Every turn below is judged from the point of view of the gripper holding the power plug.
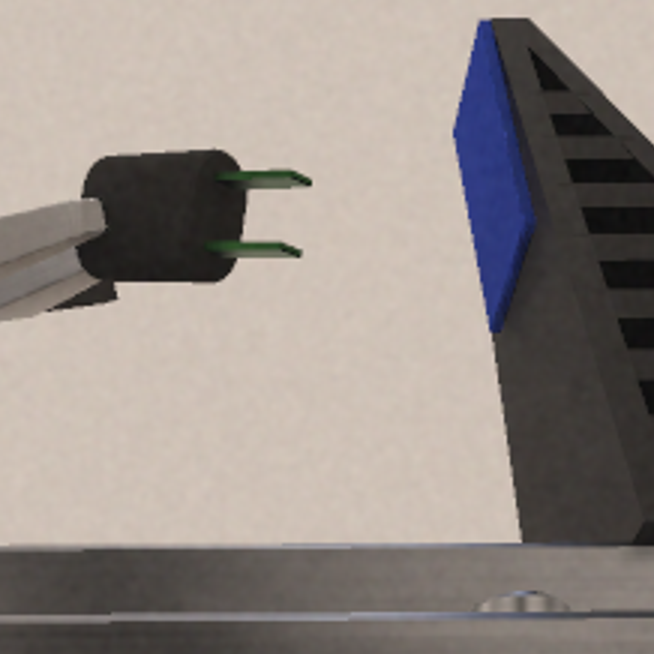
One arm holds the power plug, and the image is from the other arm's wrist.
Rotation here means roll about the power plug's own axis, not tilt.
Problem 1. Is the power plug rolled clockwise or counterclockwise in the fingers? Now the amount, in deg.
counterclockwise, 18°

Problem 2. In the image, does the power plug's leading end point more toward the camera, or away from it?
toward

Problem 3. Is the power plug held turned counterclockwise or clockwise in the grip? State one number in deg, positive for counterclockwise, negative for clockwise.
18
